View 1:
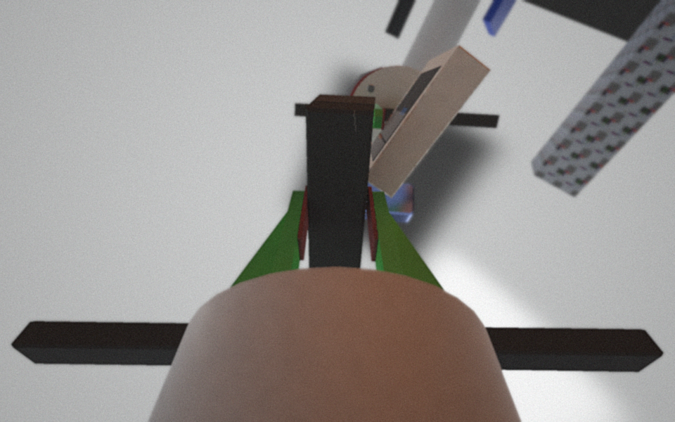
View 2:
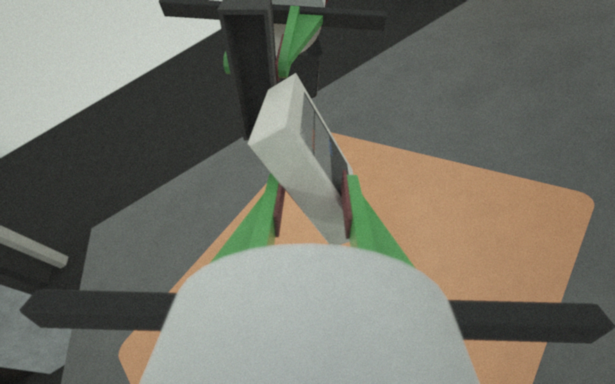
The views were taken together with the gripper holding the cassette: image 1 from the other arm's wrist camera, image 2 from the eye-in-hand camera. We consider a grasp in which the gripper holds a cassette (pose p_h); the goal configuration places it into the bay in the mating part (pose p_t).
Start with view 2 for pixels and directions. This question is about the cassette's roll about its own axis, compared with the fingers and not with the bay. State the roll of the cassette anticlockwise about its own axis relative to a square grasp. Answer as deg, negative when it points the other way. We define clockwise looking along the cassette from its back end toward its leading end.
30

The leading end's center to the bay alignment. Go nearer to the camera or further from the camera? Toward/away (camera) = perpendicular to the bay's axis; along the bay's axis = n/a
nearer

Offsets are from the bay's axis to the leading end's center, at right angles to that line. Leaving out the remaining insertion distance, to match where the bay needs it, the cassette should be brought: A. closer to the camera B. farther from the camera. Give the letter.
A

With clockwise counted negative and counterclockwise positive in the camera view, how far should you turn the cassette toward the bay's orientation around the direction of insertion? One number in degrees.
-31°

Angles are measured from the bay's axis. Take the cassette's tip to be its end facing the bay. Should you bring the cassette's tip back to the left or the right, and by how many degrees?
The left, 4°

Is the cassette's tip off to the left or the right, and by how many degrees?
The right, 4°

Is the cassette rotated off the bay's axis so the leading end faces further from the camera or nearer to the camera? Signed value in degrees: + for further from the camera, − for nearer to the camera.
9

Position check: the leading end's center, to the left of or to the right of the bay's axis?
right

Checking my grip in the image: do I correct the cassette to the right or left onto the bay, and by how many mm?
Left, 29.8 mm
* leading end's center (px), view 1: (422, 128)
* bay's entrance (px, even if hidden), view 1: (343, 179)
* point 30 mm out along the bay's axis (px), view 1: (350, 154)
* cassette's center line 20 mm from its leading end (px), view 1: (413, 124)
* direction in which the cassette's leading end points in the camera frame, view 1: [-0.06, 0.34, -0.94]
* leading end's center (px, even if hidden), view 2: (314, 132)
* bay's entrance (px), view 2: (253, 86)
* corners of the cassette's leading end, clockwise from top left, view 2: (270, 89), (295, 74), (350, 168), (328, 177)
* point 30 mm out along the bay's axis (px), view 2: (246, 125)
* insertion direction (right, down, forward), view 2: [-0.03, -0.75, 0.66]
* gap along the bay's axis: 9.5 mm
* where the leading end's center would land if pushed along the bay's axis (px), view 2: (313, 121)
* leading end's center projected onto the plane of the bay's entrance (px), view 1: (425, 135)

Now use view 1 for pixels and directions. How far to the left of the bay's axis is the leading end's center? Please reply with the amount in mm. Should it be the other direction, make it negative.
-30.2

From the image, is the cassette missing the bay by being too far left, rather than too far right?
No
